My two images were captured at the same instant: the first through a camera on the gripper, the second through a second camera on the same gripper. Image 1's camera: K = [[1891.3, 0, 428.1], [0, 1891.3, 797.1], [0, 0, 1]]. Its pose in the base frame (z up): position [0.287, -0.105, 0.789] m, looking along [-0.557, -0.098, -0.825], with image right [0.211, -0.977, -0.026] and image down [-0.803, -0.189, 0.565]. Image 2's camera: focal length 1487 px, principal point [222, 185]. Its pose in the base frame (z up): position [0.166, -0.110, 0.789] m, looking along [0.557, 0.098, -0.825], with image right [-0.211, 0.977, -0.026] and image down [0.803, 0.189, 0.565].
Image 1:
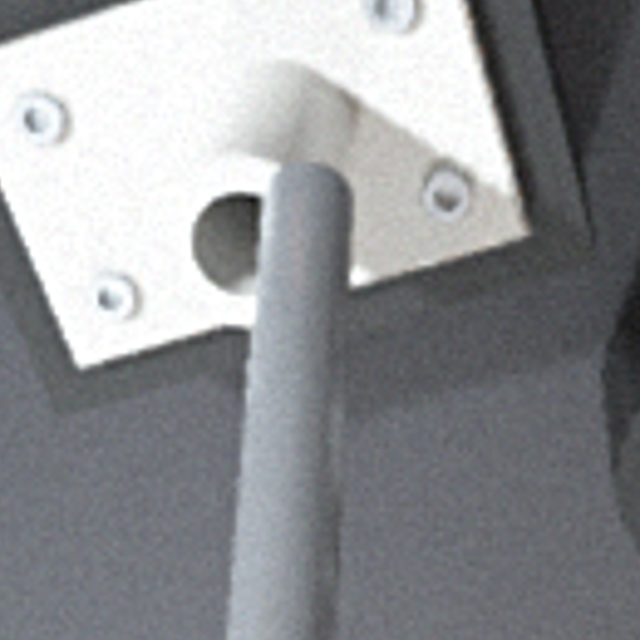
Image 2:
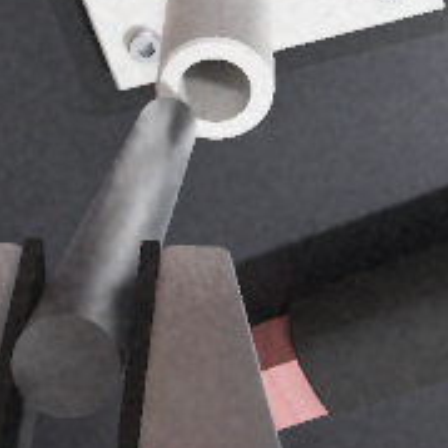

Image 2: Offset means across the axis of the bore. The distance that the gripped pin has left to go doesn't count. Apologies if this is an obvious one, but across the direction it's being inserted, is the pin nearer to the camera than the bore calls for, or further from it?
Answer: further

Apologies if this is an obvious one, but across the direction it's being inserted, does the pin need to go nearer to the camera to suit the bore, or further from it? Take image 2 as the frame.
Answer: nearer

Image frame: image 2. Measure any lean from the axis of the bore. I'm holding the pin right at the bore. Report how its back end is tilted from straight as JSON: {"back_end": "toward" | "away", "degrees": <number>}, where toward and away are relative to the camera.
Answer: {"back_end": "toward", "degrees": 21}

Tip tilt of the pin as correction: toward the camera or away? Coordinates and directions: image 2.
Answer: As correction, the tip should be tilted 21° toward the camera.

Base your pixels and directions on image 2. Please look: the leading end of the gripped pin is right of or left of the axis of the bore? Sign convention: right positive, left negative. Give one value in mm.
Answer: -4.4

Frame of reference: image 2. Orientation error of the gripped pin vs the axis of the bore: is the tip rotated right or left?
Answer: Right

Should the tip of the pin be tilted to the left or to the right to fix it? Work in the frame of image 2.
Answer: The tip should be tilted to the left.
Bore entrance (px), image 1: [243, 245]
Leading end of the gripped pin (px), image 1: [309, 199]
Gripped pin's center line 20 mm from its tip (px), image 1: [295, 409]
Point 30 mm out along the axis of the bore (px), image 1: [187, 417]
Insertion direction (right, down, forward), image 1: [0.03, -0.56, 0.82]
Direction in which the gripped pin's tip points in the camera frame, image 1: [0.00, -0.83, 0.56]
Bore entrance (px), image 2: [214, 90]
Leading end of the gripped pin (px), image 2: [167, 126]
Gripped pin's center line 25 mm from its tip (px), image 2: [144, 181]
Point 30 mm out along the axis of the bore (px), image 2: [203, 272]
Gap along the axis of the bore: 1.3 mm
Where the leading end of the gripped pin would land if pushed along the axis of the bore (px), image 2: [168, 120]
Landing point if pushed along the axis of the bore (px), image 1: [310, 193]
